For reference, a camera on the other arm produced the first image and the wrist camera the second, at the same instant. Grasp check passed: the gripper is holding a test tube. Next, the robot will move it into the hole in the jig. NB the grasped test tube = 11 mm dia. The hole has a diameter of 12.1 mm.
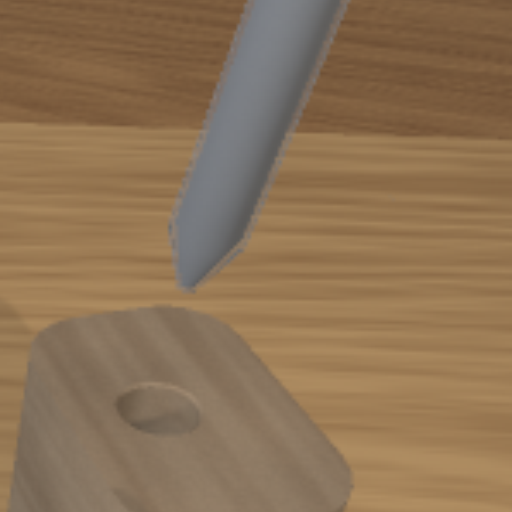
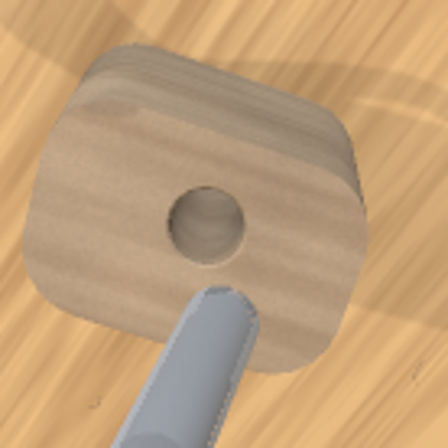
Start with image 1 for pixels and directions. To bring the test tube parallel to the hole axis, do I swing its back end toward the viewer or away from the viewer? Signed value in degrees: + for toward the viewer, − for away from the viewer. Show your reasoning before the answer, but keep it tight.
If it were straight, the test tube would be seen about 58° from end-on
It's seen about 54° from end-on
Its back end leans 58 - 54 = 4° toward the viewer, so its leading end points away from the viewer
=> -4
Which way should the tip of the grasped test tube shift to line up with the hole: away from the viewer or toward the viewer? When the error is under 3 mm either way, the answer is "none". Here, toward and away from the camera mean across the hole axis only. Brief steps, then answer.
Image 1: leading end at (186, 287), hole at (159, 408)
Image 2: leading end at (232, 298), hole at (206, 228)
Let g be the gap along the axis, d the offset away from image 1's camera, and s the offset to the right in image 1
s ≈ -0.2 mm
In image 1 it looks 18.0 mm out along the axis: 0.8 g + 0.61 d = 18.0
In image 2 it looks 5.3 mm across the axis (right is positive): 0.75 d - 0.67 s = 5.3
Solving: g = 17.2 mm, d = 6.9 mm
=> toward
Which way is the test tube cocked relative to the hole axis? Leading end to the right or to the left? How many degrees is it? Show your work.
Leading end at (186, 287)
30 mm back along its center line: (256, 106)
If it were straight, that would be at (231, 93)
The difference has a component of 27.5 px to the right
At about 8.07 px/mm, that's 27.5 / 8.07 = 3.4 mm
Its back end leans asin(3.4 / 30) = 7° that way, so its leading end points to the left
=> 7 degrees left
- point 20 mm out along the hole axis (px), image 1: (185, 297)
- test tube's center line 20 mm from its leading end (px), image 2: (208, 350)
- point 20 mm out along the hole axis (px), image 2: (201, 269)
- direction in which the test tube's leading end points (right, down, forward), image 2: [0.14, -0.52, 0.84]
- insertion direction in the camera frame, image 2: [0.00, -0.52, 0.85]
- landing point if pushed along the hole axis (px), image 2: (235, 261)
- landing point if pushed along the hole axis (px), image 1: (164, 381)
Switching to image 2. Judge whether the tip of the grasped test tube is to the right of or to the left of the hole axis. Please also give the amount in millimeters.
5.1 mm right
